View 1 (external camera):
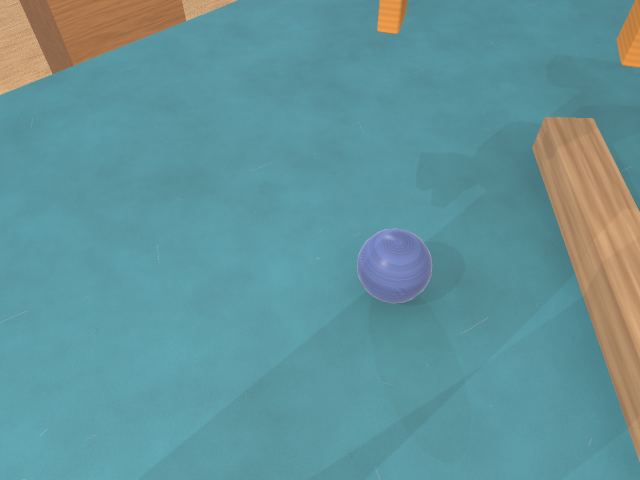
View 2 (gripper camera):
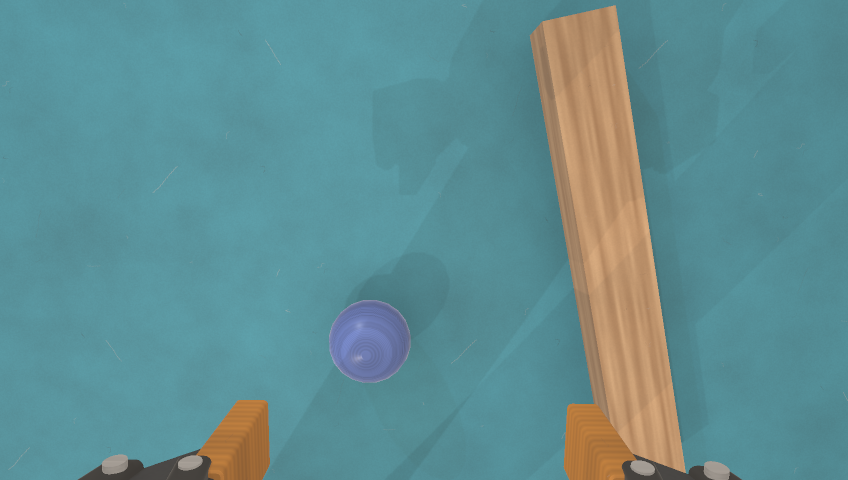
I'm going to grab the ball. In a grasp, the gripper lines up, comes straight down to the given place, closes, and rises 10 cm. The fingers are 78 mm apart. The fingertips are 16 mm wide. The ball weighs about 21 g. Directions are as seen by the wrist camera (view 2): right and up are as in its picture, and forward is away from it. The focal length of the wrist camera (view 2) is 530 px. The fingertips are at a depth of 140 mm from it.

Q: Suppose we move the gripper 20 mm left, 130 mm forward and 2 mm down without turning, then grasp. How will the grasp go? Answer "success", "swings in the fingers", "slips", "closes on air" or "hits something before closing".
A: success
